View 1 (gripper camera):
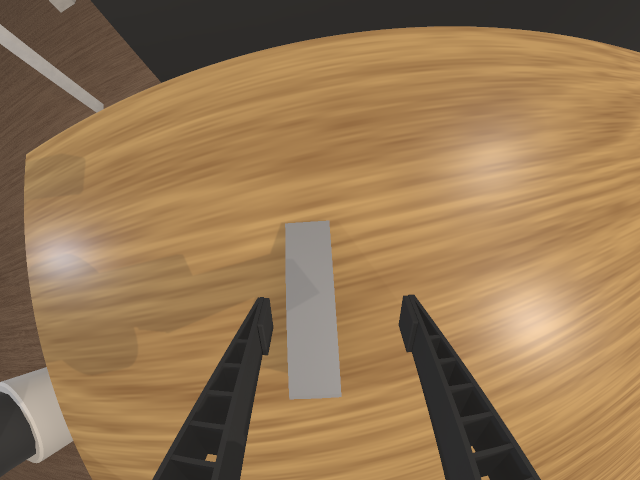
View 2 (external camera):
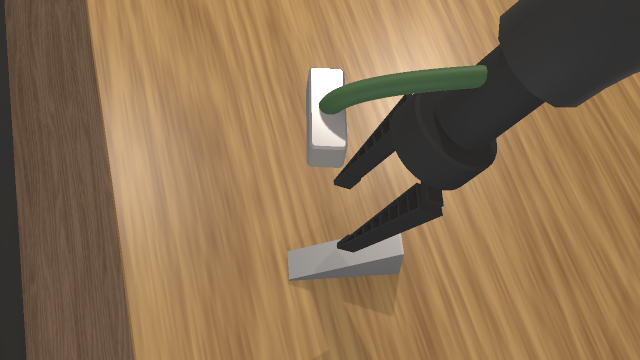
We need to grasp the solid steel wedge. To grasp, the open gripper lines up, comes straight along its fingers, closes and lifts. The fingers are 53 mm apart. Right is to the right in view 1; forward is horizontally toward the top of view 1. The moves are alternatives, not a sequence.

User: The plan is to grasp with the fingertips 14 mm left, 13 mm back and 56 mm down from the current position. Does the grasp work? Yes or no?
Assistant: Yes

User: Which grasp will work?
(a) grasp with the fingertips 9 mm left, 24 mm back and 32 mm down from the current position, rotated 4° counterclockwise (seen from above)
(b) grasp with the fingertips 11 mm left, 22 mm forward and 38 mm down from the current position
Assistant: (a)

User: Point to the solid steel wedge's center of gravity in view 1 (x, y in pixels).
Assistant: (312, 326)

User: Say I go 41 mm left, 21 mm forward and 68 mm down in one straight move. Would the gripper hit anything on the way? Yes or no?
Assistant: Yes

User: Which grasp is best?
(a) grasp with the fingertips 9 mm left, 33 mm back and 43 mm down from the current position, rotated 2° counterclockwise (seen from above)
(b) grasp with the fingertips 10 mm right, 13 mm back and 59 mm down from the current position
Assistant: (a)

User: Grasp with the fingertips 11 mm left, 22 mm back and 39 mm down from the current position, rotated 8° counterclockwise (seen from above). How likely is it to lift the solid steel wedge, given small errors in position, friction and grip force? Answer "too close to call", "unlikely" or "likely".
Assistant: likely

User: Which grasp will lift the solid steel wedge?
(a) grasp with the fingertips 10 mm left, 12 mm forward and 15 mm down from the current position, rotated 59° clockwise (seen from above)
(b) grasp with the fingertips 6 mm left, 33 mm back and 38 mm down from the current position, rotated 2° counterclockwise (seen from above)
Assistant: (b)

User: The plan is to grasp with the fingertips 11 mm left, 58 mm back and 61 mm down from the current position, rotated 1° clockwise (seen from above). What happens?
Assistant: A finger hits the table on the way in.

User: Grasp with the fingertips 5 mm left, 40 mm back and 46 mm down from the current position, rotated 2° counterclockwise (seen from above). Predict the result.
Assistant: It's held firmly, and lifts cleanly.
